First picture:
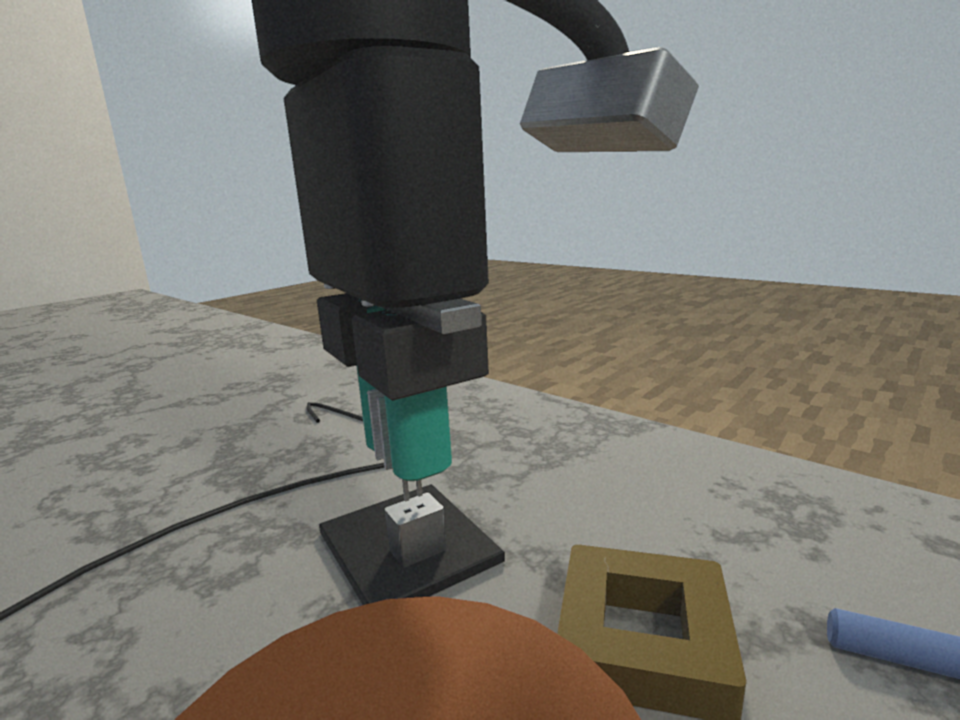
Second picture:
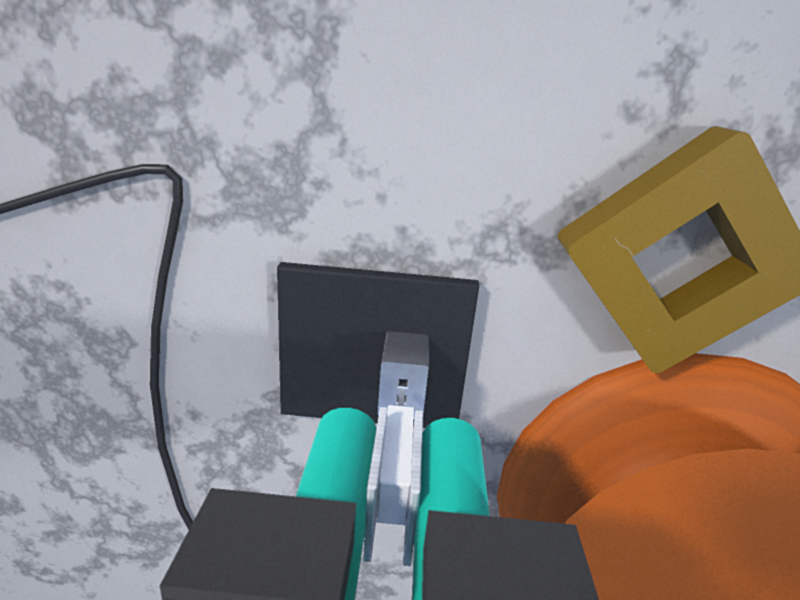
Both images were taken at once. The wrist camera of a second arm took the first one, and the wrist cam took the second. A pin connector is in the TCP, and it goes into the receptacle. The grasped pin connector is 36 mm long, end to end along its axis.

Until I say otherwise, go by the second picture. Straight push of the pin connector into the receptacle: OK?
Yes. It's lined up and straight, so guide it straight in.
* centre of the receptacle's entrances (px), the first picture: [413, 508]
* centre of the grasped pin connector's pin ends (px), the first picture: [413, 497]
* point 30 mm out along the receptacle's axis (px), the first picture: [406, 431]
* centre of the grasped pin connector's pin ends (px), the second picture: [401, 399]
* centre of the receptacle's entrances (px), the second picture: [402, 391]
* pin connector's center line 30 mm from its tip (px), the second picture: [394, 482]
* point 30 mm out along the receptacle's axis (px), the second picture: [395, 469]
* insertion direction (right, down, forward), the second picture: [0.05, -0.42, 0.91]
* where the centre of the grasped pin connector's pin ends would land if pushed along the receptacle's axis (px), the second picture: [402, 390]
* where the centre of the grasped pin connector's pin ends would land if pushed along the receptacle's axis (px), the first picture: [414, 507]
